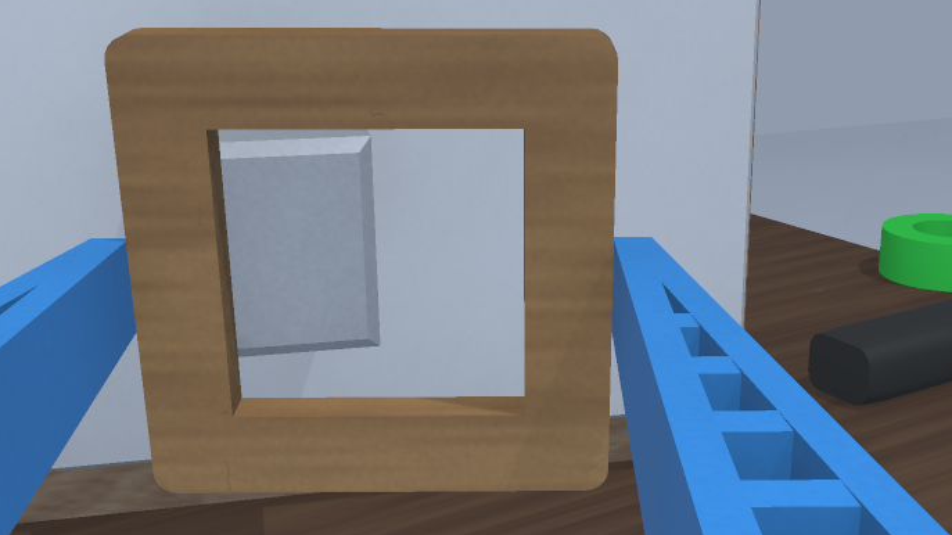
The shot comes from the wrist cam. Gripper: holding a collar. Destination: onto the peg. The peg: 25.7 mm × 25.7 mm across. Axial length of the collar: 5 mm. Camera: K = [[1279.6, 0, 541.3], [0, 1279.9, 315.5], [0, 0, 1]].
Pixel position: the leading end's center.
[377, 263]
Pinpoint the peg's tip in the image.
[265, 254]
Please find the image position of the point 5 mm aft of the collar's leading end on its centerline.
[372, 278]
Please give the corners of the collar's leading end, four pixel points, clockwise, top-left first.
[116, 27], [615, 27], [604, 469], [167, 471]
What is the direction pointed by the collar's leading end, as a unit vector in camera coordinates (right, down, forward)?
[-0.02, -0.36, 0.93]
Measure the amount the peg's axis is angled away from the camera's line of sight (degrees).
15
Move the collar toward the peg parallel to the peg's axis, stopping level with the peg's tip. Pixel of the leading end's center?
[367, 241]
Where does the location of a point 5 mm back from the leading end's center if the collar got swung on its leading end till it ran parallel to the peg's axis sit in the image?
[382, 275]
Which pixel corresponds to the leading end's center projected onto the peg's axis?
[268, 277]
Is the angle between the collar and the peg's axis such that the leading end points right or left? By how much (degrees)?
12° right
